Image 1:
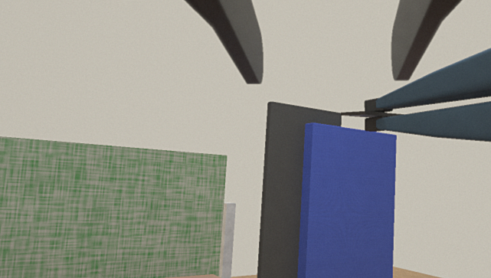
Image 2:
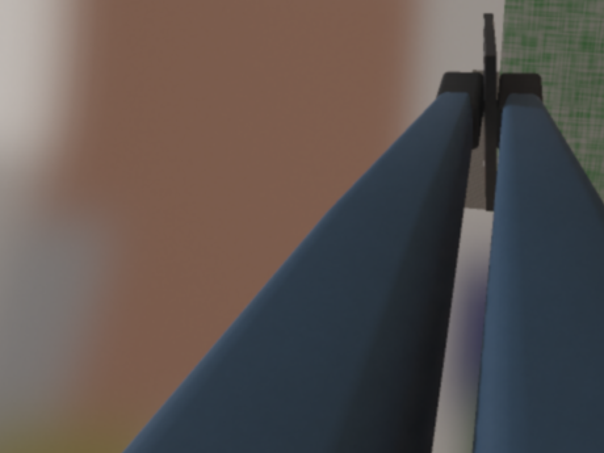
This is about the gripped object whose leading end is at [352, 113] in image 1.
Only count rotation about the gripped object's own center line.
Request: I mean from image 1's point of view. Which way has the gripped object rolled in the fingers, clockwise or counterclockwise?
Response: clockwise
